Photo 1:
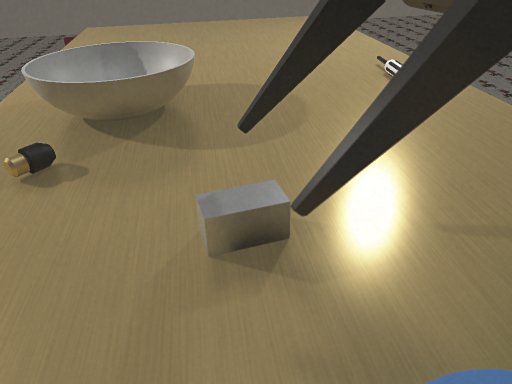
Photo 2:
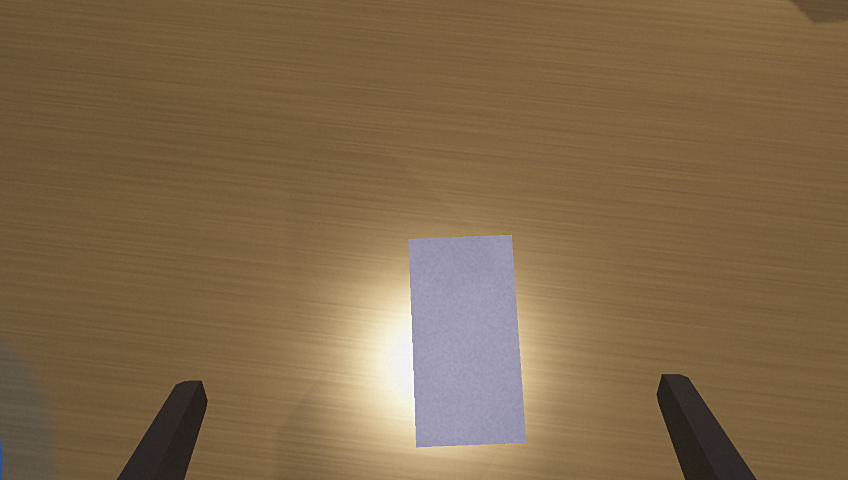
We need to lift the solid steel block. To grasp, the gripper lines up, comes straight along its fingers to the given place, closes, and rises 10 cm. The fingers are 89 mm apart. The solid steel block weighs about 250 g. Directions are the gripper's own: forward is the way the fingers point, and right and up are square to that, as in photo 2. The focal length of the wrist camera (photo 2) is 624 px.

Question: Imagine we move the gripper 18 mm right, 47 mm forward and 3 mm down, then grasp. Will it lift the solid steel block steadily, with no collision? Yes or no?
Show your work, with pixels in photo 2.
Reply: Open fingertips: (328, 263) and (670, 257)
Their height above the table: 15 mm
Way in: clear.
The fingers overlap it by 19 mm from their tips.
Width at the pads: 27 mm
Once gripped, the pads press on it head-on.
Weight: about 250 g
Center of mass: (462, 339)
The pads can hold that.
Answer: Yes
